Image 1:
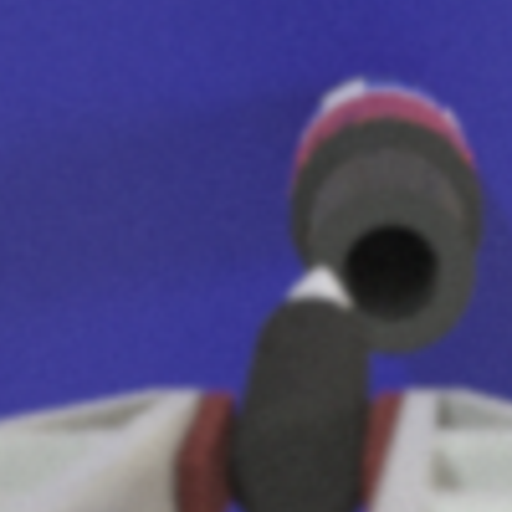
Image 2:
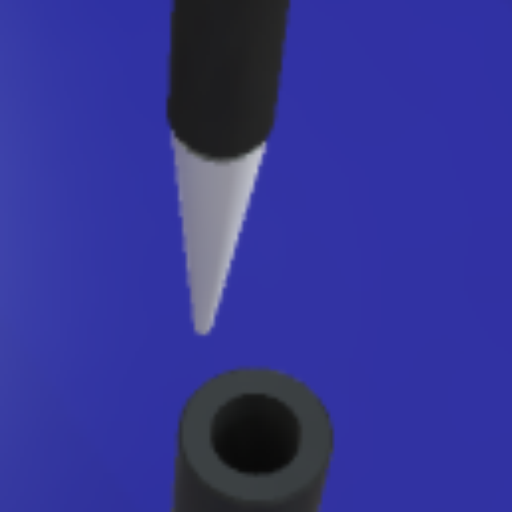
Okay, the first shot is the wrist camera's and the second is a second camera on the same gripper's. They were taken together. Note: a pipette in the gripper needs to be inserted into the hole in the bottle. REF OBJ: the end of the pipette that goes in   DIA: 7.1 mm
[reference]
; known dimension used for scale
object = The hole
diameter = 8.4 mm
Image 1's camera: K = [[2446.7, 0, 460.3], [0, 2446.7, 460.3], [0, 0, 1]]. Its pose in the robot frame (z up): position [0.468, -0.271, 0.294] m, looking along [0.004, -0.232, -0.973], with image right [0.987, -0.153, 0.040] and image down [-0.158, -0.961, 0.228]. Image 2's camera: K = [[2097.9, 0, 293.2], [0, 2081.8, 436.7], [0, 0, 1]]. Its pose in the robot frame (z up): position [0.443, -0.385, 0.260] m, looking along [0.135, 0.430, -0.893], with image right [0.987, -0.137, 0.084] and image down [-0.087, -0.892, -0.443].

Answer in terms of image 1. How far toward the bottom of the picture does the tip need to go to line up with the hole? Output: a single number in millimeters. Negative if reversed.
2.1
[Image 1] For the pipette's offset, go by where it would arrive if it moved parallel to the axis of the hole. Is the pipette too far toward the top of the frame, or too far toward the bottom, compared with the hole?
Too far toward the top
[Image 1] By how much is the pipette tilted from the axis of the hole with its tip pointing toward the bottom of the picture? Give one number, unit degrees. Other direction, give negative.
0.0
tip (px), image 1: x=321, y=277
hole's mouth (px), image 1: x=391, y=273
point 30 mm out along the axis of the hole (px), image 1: x=396, y=337
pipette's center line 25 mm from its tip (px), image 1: x=314, y=335
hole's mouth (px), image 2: x=256, y=434
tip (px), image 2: x=202, y=326
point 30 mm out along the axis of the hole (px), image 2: x=282, y=264
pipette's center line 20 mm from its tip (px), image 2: x=213, y=198
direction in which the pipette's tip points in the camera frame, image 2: [-0.08, 0.44, 0.89]
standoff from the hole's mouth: 15.6 mm
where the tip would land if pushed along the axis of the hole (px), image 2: x=194, y=410
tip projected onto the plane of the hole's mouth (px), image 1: x=324, y=248
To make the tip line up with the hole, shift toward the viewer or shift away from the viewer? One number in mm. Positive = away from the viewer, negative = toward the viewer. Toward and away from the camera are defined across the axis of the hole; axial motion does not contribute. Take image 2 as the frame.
-1.6
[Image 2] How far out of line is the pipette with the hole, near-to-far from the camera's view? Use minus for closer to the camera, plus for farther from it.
+1.6 mm
